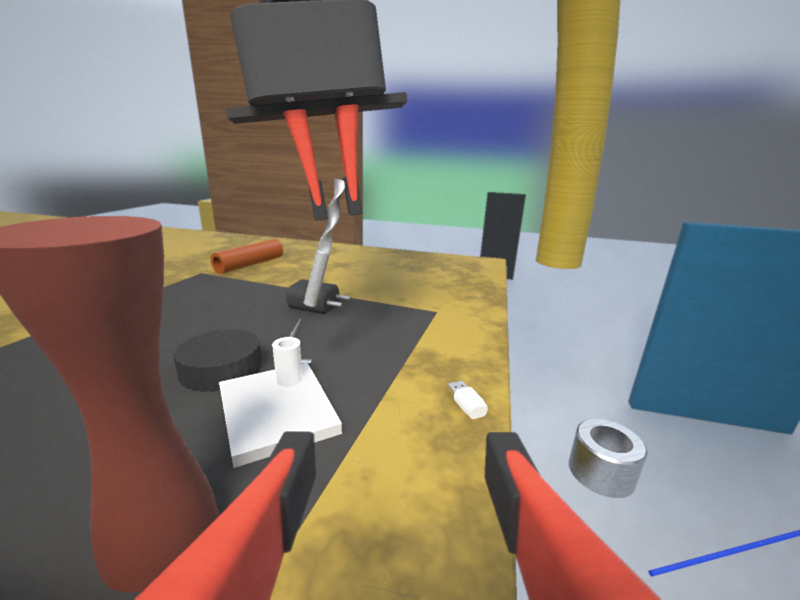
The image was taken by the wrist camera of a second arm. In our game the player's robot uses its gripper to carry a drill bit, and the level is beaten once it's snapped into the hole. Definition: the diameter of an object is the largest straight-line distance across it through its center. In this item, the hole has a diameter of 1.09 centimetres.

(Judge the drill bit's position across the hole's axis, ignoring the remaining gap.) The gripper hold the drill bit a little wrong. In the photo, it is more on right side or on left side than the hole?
Right side
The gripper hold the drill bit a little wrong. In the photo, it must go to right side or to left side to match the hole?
Left side
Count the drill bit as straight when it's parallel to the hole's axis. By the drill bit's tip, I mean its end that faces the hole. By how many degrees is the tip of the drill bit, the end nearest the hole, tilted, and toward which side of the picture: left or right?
16° to the left
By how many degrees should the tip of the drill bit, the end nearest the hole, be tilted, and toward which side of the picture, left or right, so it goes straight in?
16° to the right
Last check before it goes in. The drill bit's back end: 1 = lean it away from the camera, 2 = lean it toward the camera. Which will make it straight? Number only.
2
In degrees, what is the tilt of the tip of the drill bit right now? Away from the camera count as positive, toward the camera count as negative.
-4°
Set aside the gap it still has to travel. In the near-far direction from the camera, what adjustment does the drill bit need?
Move it nearer the camera.
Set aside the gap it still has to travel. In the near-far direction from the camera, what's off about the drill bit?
It's too far from the camera.
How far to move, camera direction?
19.8 mm toward the camera.
